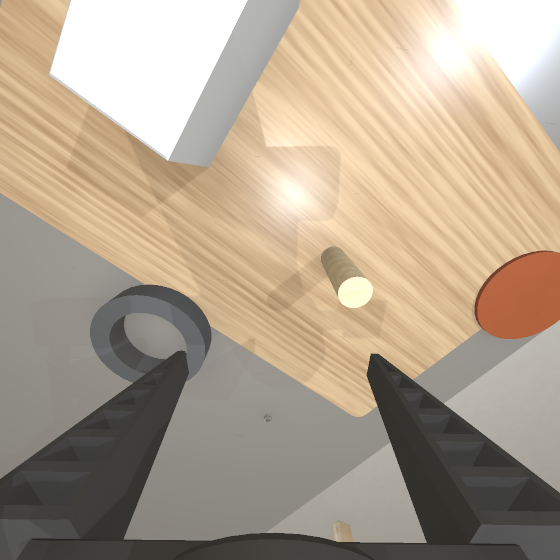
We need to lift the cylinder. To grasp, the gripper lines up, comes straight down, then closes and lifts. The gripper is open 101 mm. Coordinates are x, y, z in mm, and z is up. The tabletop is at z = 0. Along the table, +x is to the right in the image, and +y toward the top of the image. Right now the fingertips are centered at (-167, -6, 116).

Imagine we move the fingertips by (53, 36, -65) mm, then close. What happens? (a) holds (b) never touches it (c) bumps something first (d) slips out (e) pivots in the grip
a

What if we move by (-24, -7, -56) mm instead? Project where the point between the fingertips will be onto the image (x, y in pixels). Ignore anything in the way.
(248, 319)

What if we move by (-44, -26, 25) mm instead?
(191, 437)
